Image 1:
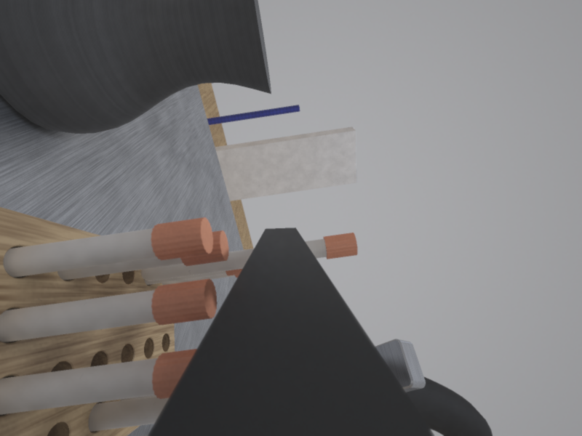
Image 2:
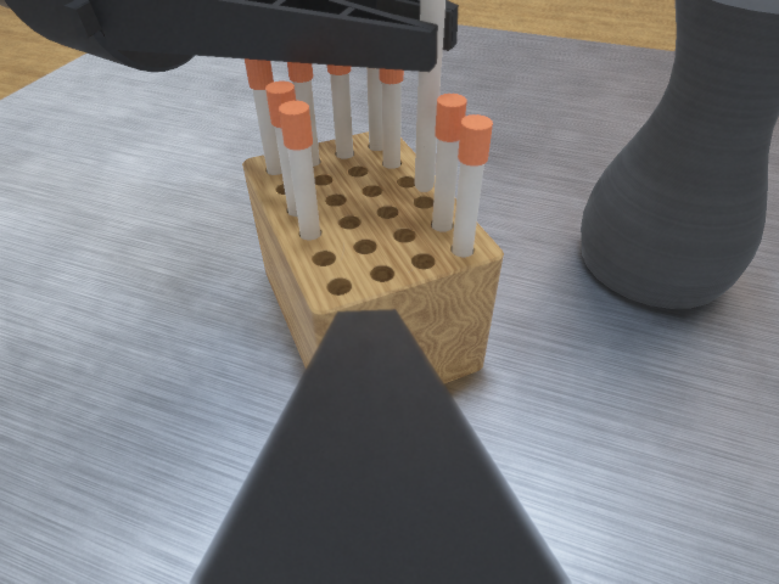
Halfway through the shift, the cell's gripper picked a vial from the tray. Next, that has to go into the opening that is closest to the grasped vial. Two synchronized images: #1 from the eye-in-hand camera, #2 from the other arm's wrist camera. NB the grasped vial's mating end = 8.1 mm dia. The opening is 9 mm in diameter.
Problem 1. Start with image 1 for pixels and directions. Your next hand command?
It's lined up and straight, so guide it straight in.
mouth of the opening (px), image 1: (129, 274)
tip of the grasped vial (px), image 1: (142, 273)
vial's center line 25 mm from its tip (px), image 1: (197, 265)
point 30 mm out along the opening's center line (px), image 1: (195, 264)
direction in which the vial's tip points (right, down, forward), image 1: [-0.99, 0.14, 0.02]
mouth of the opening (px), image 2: (423, 202)
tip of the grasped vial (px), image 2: (423, 190)
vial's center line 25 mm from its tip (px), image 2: (426, 136)
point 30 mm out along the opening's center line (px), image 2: (426, 137)
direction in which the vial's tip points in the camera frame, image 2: [0.00, 0.71, 0.71]
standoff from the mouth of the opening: 5.9 mm
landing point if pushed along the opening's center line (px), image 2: (423, 202)
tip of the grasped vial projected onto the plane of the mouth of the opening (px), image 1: (129, 274)
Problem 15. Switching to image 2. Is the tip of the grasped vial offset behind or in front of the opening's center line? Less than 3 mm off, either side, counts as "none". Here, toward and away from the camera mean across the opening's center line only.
none
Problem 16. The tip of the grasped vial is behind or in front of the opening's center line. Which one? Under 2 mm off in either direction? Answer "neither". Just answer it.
neither
